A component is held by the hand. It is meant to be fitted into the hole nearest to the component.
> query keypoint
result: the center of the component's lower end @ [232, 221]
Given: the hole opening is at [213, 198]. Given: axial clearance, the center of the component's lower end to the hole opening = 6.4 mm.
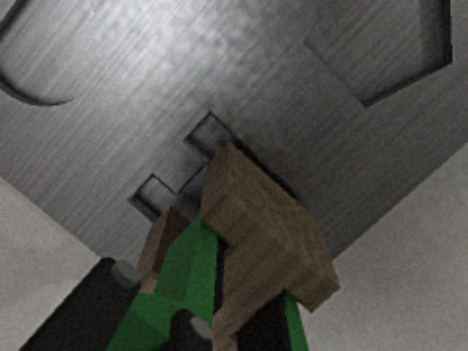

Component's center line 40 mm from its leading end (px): [232, 279]
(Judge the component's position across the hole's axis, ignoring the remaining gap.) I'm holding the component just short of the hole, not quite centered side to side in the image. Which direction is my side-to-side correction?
Leftward.
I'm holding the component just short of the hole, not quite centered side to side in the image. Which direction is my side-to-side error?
Rightward.
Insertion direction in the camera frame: [0.04, -0.40, 0.92]
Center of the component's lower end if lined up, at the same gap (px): [212, 205]
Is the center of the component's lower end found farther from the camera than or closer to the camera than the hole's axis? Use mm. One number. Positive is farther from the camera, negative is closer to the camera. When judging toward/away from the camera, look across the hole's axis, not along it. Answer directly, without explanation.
4.9
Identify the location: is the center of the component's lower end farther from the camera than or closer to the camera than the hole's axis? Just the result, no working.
Farther
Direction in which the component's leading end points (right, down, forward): [0.03, -0.41, 0.91]
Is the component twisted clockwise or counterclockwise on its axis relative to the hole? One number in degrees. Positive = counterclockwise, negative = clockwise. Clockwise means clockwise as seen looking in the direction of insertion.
1
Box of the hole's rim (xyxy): [138, 119, 288, 269]
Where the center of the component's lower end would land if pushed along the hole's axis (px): [233, 214]
